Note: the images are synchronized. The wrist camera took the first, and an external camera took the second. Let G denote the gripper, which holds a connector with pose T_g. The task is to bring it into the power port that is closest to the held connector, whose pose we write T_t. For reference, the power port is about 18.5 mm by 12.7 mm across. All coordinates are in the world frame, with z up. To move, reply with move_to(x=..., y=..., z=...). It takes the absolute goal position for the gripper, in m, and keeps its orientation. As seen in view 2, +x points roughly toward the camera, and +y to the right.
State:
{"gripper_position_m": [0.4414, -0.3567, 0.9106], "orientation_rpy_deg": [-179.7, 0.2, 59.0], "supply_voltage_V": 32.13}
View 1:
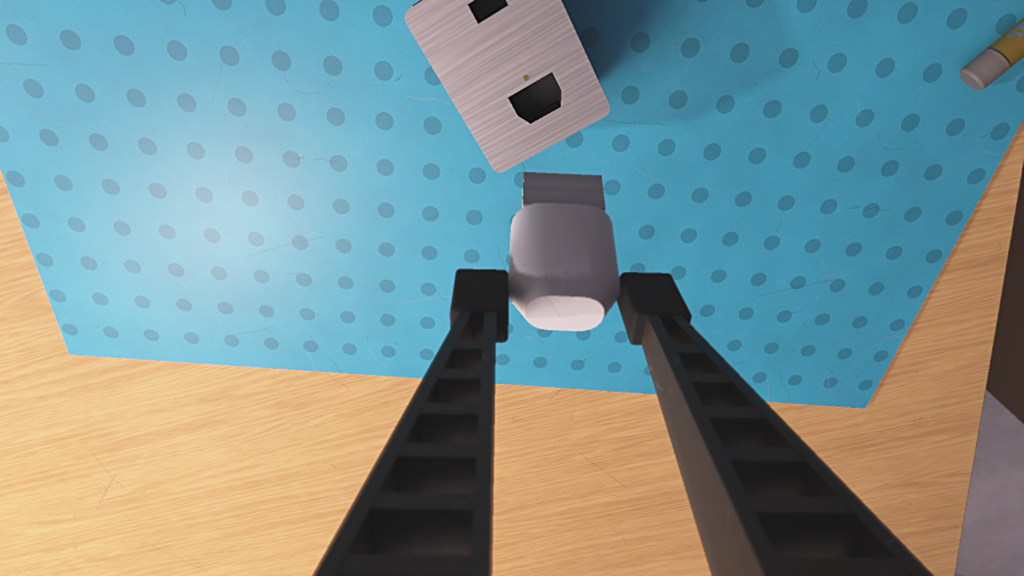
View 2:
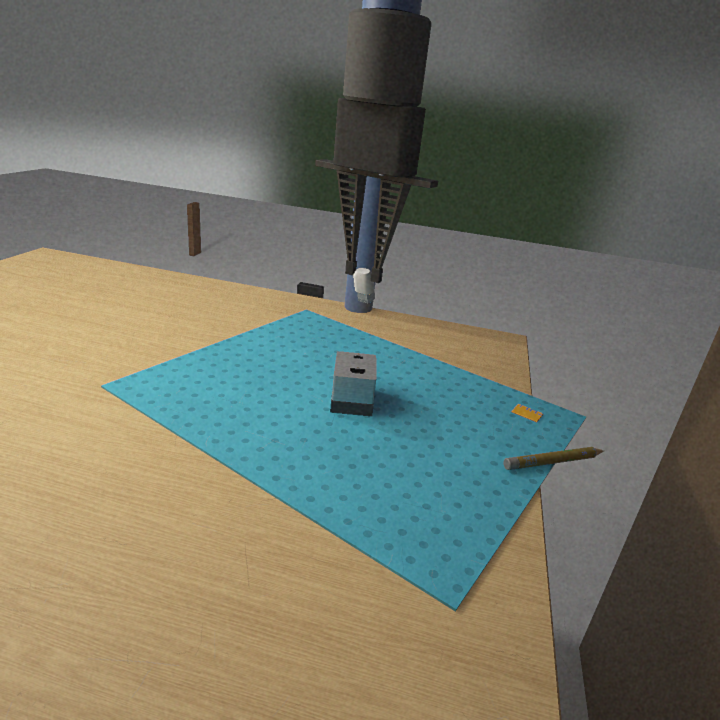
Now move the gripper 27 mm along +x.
move_to(x=0.4684, y=-0.3567, z=0.9106)

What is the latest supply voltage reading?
32.13 V
